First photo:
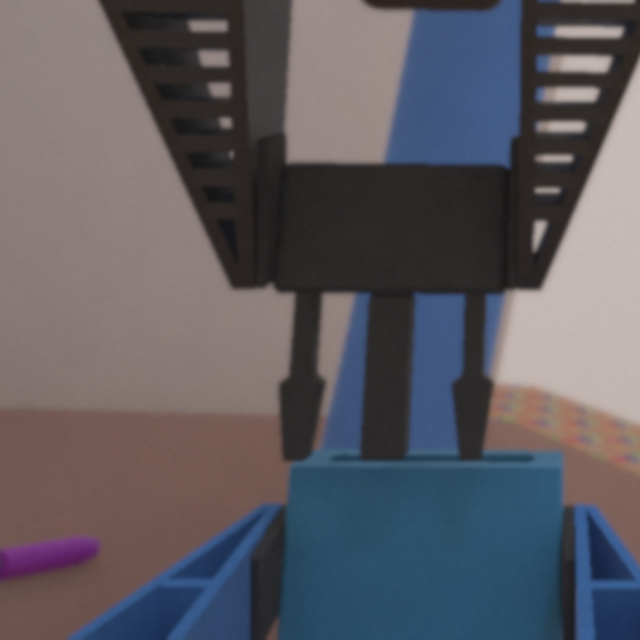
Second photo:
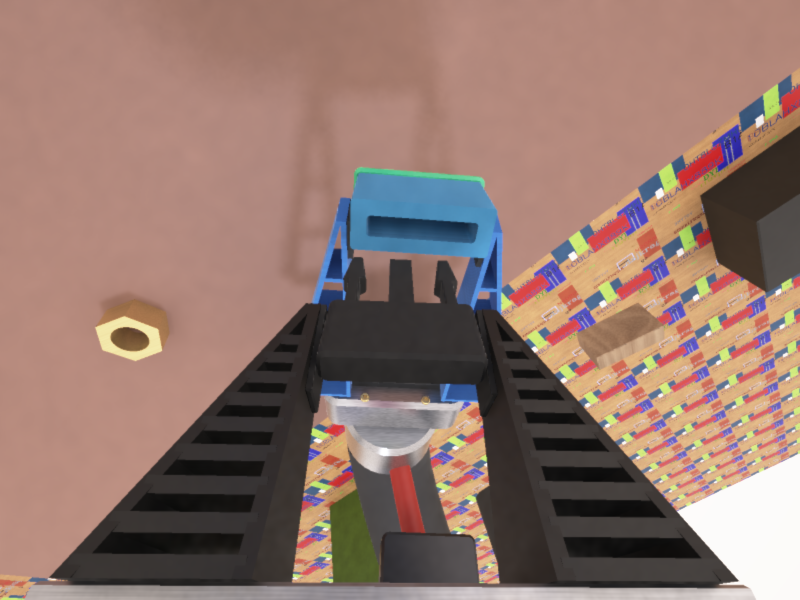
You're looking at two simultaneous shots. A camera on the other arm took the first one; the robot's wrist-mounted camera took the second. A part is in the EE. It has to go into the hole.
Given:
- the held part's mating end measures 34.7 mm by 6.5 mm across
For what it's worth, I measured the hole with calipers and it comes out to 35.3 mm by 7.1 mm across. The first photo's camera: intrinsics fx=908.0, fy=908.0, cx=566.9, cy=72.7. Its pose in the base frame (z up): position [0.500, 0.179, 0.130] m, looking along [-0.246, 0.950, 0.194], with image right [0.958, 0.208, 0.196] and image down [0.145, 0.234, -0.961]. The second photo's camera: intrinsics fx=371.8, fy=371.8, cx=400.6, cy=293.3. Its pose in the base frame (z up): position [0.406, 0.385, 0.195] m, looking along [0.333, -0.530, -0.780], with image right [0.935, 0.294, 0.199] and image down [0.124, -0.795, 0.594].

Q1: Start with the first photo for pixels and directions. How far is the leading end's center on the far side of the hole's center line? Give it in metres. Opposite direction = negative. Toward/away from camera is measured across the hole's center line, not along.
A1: -0.0119
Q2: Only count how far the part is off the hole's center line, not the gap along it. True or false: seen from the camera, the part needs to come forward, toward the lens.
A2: False
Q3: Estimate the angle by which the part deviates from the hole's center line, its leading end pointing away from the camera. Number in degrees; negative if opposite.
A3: 0
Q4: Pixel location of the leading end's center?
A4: (384, 457)
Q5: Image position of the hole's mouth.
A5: (432, 458)
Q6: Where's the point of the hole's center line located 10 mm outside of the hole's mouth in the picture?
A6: (434, 397)
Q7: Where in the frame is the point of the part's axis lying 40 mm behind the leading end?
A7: (397, 207)
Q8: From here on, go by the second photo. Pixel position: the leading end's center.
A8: (400, 267)
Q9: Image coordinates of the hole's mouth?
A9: (422, 229)
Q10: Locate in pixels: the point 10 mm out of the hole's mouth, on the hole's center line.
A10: (424, 243)
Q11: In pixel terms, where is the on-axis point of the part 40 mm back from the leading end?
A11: (401, 349)
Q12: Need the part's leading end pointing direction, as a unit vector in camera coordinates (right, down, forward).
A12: [-0.01, -0.56, 0.83]
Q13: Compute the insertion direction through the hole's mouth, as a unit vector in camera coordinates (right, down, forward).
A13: [-0.01, -0.56, 0.83]
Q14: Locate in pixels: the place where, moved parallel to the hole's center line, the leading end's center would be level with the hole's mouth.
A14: (399, 264)
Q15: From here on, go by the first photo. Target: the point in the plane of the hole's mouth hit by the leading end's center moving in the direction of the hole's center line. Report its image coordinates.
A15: (383, 472)
